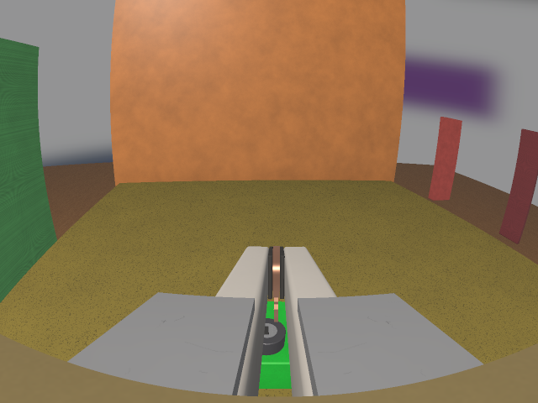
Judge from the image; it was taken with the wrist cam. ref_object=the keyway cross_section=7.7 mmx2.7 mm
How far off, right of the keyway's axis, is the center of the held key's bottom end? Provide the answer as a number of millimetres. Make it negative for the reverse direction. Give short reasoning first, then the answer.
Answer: Tip at (275, 320), keyway at (266, 330)
Gap along the axis ≈ 14.4 mm
Pushed straight in, it lands at (274, 337)
Its miss has a component of 8.5 px right
Scale that way ≈ 1.61 px/mm
Offset = 8.5 / 1.61 = 5.3 mm
=> +5.3
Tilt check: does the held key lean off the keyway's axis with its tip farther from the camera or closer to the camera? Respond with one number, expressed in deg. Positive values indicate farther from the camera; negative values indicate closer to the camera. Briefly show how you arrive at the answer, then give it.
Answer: Tip at (275, 320)
30 mm back along its center line: (276, 282)
If it were straight, that would be at (278, 279)
The difference has a component of 2.6 px closer to the camera
At about 1.08 px/mm, that's 2.6 / 1.08 = 2.4 mm
Its rear end leans asin(2.4 / 30) = 5° that way, so its tip points farther from the camera
=> +5
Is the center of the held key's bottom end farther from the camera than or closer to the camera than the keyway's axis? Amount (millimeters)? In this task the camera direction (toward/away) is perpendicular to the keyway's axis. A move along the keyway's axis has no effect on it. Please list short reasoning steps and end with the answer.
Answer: Tip at (275, 320), keyway at (266, 330)
Gap along the axis ≈ 14.4 mm
Pushed straight in, it lands at (274, 337)
Its miss has a component of 6.2 px closer to the camera
Scale that way ≈ 1.11 px/mm
Offset = 6.2 / 1.11 = 5.6 mm
=> Closer, 5.6 mm
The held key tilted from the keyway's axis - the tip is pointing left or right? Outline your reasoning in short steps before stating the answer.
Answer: Tip at (275, 320)
30 mm back along its center line: (276, 282)
If it were straight, that would be at (278, 279)
The difference has a component of 2.6 px left
At about 1.91 px/mm, that's 2.6 / 1.91 = 1.4 mm
Its rear end leans asin(1.4 / 30) = 3° that way, so its tip points right
=> Right
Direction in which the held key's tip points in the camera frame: [0.01, 0.92, 0.40]
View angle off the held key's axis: 42 degrees
